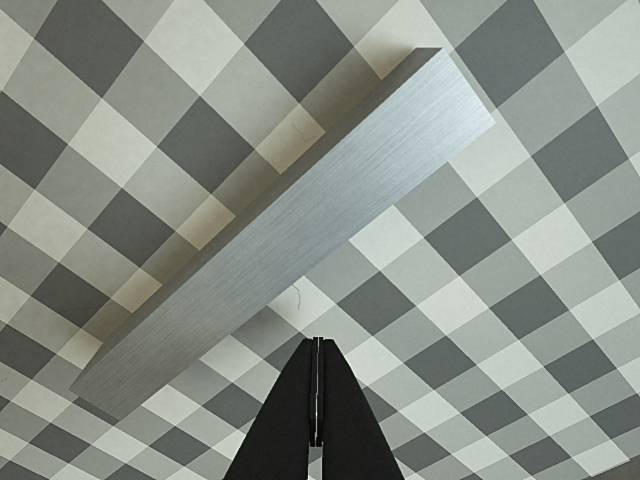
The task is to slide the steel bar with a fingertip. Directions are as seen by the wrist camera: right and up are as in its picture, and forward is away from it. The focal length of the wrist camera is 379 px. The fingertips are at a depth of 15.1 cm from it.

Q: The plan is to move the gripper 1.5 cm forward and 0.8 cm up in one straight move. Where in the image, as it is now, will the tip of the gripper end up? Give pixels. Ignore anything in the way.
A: (318, 322)

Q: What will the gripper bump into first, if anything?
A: Nothing
